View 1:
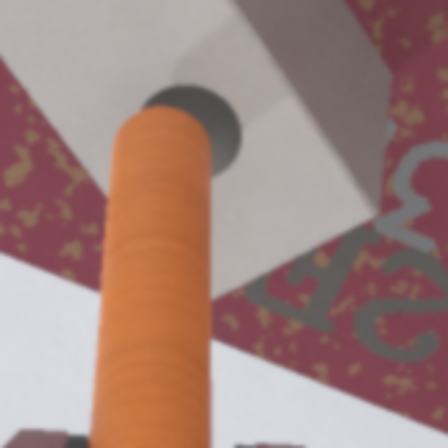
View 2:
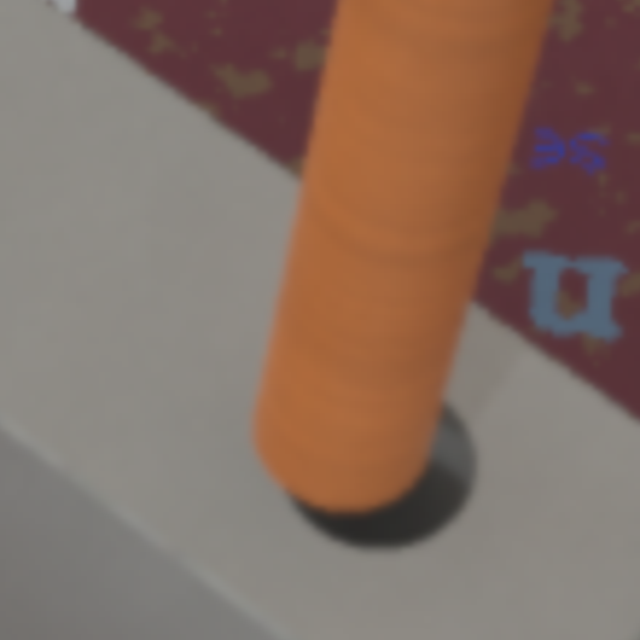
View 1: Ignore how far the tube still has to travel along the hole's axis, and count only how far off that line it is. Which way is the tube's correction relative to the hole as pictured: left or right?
Right

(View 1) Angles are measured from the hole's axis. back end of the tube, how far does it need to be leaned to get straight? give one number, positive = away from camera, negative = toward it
+2°

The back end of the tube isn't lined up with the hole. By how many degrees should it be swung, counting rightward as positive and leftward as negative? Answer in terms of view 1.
-7°
